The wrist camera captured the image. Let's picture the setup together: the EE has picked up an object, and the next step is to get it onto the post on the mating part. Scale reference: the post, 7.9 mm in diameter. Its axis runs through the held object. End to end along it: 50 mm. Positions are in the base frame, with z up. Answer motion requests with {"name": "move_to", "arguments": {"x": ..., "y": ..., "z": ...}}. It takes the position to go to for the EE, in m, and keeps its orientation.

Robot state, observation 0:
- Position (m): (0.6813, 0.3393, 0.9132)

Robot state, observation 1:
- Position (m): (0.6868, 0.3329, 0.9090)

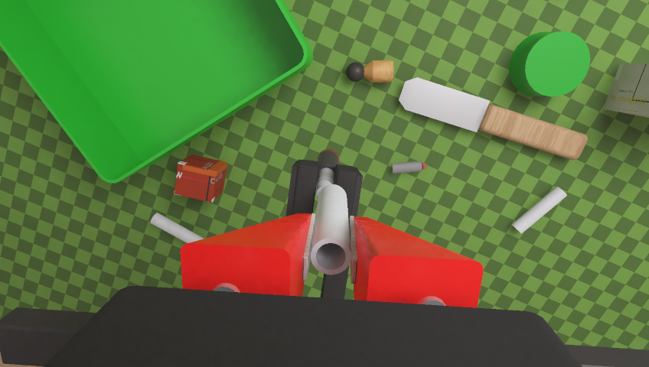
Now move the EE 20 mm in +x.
{"name": "move_to", "arguments": {"x": 0.7068, "y": 0.3329, "z": 0.9090}}
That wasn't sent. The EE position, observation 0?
(0.6813, 0.3393, 0.9132)
